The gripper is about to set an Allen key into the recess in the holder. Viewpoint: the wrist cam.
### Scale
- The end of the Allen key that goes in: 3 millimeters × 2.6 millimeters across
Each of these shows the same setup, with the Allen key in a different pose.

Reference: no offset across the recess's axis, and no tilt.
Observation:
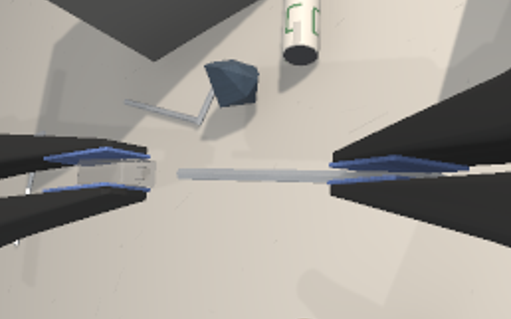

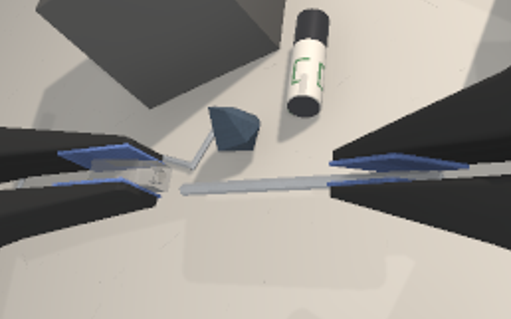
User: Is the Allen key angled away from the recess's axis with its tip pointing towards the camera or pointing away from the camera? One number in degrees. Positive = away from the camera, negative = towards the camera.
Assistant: 5.0

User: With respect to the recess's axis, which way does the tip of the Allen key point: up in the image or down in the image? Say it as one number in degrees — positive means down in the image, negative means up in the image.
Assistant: 4.7

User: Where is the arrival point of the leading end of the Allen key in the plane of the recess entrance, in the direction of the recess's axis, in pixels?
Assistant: (154, 188)

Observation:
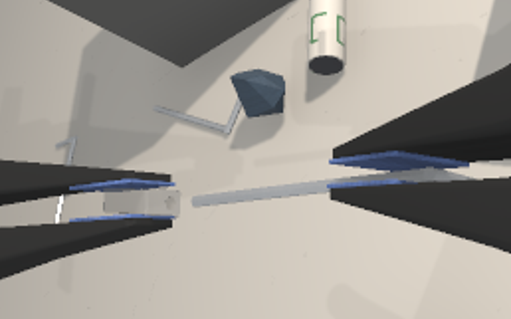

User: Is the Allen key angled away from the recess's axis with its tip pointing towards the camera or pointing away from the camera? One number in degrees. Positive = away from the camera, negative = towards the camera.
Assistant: 3.6

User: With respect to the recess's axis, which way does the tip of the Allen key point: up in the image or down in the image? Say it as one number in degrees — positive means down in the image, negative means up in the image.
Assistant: 6.5

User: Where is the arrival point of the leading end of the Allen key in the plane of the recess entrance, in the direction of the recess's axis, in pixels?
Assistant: (173, 200)

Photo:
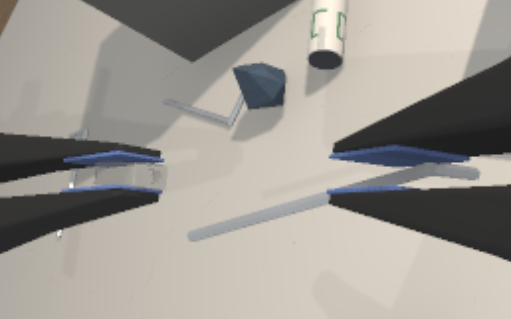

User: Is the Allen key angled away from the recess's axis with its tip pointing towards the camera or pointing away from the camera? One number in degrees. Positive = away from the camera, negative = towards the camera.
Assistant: -0.6

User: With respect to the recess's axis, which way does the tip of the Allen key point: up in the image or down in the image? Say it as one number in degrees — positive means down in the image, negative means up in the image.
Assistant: 16.6

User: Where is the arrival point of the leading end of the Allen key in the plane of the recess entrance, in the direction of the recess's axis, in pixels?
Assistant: (143, 231)

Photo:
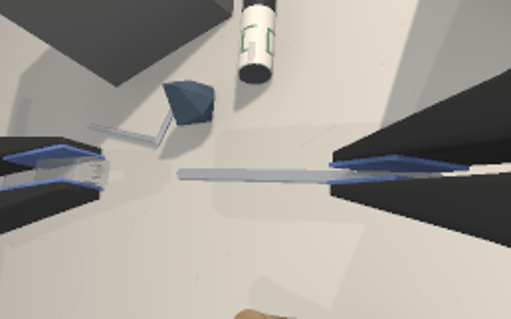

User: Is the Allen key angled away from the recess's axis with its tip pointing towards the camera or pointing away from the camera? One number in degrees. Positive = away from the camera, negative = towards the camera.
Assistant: 2.4

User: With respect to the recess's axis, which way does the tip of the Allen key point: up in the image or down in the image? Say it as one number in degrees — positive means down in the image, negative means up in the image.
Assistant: -1.7

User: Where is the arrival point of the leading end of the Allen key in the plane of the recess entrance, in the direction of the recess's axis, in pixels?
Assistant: (103, 176)

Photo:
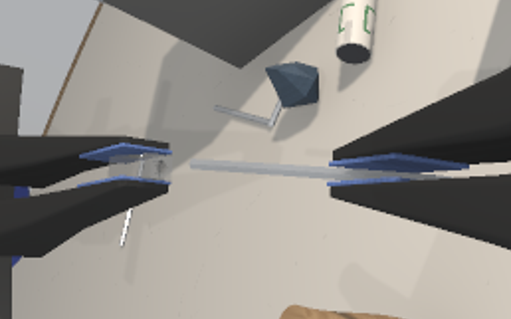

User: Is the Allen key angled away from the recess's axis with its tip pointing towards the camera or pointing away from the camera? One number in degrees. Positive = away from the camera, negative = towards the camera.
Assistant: -8.0

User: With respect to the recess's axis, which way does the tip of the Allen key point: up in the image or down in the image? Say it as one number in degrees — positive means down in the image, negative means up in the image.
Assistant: -4.1

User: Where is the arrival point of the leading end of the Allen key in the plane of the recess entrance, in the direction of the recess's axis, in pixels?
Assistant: (152, 165)

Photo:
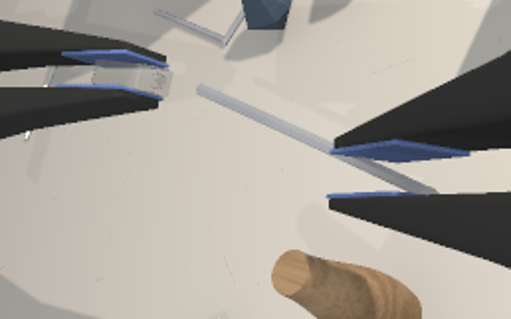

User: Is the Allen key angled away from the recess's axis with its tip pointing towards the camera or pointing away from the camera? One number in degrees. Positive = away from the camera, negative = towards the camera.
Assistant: 1.5

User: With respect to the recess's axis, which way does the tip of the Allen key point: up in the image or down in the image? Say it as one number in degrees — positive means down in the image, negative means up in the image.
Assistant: -11.5

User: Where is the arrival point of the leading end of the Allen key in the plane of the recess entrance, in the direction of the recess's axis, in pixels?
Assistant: (168, 84)

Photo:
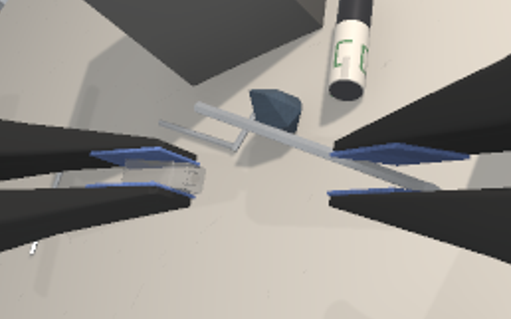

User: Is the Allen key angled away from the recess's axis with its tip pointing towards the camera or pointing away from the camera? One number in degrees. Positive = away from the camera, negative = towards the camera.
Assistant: 3.3

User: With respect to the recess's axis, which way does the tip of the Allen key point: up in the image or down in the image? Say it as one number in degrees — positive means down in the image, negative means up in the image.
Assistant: -13.6

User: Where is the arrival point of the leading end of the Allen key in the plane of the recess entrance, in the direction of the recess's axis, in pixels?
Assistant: (191, 106)
